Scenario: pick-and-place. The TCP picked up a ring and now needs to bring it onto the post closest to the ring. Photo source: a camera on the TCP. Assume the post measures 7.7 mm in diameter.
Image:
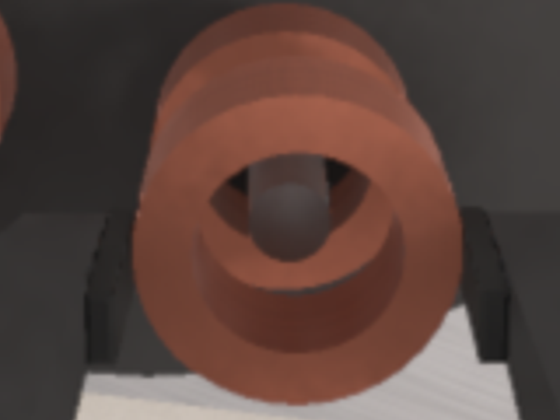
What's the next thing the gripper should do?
It's lined up and straight, so slide it straight on.
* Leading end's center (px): (295, 203)
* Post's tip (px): (289, 223)
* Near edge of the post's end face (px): (287, 184)
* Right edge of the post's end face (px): (331, 220)
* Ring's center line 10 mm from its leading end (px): (297, 241)
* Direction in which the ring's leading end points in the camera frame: [-0.05, -0.30, 0.95]
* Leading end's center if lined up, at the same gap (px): (290, 236)
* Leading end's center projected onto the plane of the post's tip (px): (294, 191)
